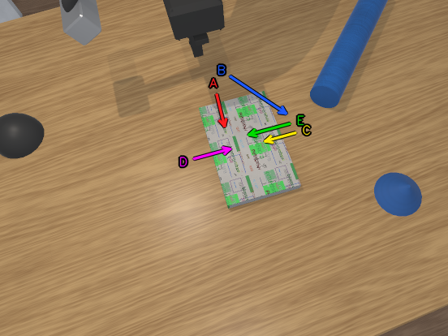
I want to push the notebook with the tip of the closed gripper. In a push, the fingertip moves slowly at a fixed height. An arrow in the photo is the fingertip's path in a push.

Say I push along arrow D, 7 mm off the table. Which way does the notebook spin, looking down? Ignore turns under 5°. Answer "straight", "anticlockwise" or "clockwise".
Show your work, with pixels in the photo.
The push goes from (194, 158) to (229, 149).
In the photo, it goes mostly right.
The center of mass is at (247, 146).
The push's line passes through the center of mass.
Pushing right, through the center of mass, slides it with almost no turn.
Answer: straight
